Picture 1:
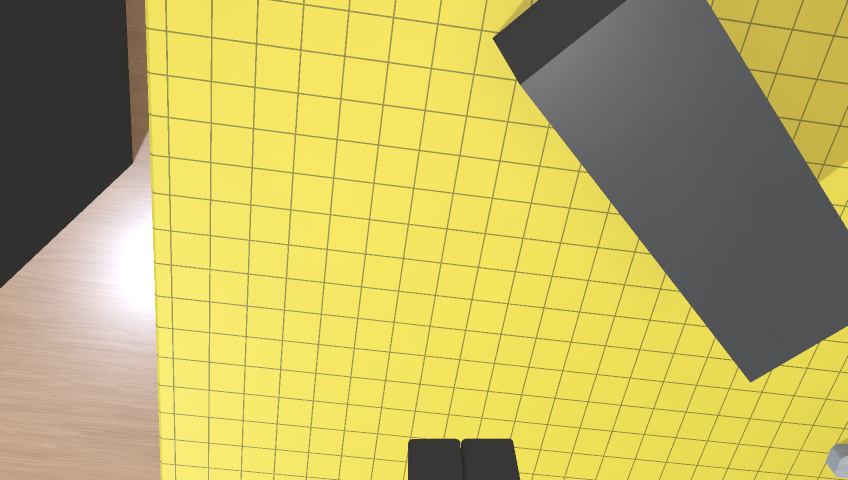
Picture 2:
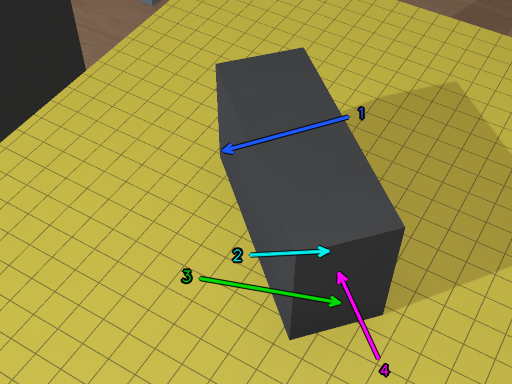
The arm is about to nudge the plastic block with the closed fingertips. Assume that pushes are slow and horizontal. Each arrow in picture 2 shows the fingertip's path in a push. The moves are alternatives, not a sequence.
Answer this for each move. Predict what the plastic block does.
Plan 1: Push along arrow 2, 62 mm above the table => It slides, and turns counterclockwise by about 20° (seen from above).
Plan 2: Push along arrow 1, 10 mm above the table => It slides, and turns counterclockwise by about 35° (seen from above).
